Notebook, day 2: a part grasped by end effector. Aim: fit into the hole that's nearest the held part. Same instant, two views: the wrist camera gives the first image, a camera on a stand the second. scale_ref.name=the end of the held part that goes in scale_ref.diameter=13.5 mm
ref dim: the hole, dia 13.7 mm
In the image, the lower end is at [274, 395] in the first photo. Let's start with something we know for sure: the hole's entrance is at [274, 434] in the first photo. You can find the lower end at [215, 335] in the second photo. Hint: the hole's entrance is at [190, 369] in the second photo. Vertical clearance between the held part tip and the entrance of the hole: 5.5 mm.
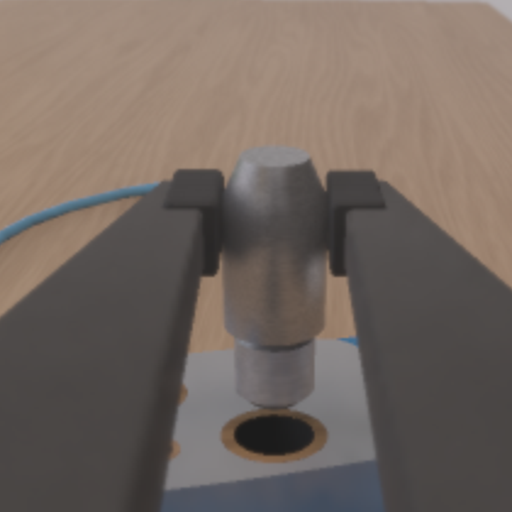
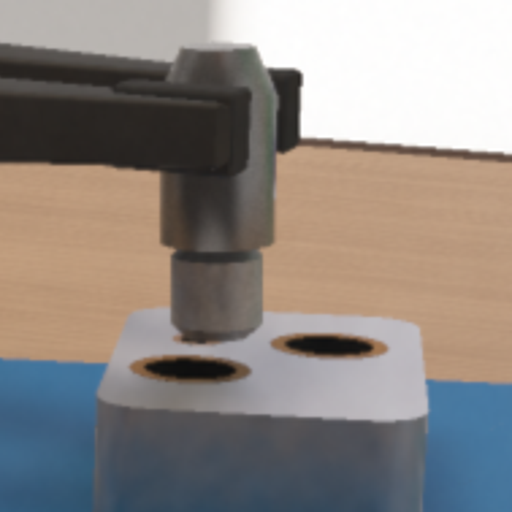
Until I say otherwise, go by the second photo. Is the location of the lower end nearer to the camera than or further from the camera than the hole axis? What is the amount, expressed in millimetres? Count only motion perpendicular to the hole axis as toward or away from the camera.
1.2 mm nearer

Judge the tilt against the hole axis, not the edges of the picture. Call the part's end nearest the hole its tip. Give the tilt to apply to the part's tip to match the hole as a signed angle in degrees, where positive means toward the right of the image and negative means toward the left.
-2°

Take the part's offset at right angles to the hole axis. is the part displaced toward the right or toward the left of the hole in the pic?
toward the right

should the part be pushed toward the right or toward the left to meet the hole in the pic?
toward the left

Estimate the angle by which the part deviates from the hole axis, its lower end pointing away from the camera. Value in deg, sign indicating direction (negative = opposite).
-1

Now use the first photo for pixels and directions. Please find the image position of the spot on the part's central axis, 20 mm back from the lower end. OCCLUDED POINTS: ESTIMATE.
[274, 288]

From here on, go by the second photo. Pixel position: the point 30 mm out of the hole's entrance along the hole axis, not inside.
[198, 168]

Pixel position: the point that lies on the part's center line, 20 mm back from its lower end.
[217, 201]

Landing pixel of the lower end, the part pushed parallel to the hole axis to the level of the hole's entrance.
[214, 371]

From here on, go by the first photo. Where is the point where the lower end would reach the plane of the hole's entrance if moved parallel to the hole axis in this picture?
[274, 423]
